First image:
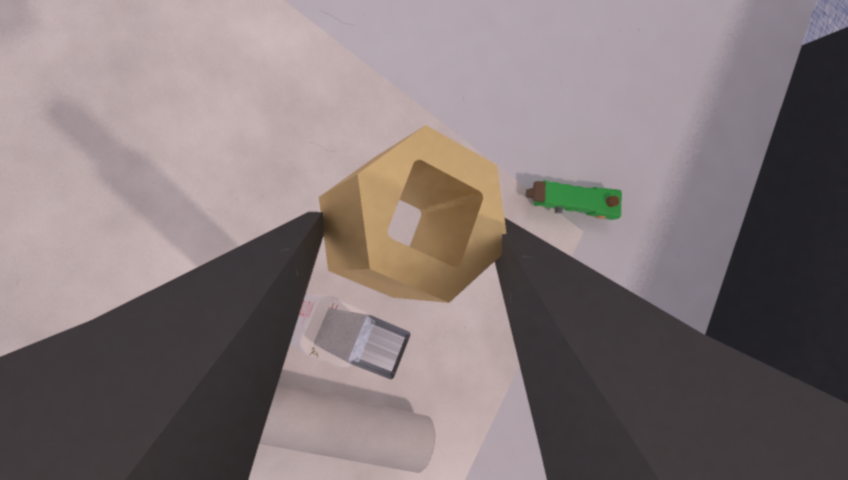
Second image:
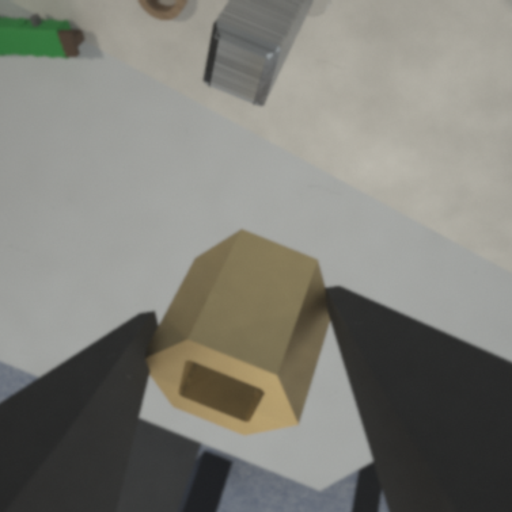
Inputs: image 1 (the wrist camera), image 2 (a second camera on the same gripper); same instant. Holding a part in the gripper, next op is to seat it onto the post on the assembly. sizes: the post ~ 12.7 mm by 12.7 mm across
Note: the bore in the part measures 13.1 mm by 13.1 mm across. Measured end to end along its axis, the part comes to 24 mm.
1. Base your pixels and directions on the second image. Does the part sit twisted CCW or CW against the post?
It sits twisted 2° CCW.
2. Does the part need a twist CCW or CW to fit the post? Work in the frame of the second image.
It needs a 2° twist CW.
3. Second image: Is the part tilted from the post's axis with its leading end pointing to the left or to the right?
Right
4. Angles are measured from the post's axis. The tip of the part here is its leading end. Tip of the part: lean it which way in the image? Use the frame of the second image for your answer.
Left
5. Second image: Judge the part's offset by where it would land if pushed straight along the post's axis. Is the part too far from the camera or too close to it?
Too far from the camera, by 19 mm.
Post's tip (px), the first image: (382, 348)
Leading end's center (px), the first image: (383, 227)
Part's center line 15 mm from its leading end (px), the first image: (413, 219)
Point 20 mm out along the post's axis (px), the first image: (411, 358)
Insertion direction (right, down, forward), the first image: [-0.38, 0.08, 0.92]
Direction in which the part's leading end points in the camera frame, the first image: [-0.41, 0.06, 0.91]
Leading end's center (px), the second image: (264, 284)
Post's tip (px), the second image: (237, 71)
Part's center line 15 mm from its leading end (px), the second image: (238, 347)
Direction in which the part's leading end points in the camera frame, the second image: [0.31, -0.76, 0.57]
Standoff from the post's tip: 27 mm
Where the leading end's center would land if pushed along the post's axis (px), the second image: (297, 191)
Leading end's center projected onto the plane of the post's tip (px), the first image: (348, 239)
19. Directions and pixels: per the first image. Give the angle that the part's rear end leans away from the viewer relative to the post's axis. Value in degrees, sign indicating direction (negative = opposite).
+2
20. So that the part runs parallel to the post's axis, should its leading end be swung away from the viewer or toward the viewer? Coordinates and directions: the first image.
Away
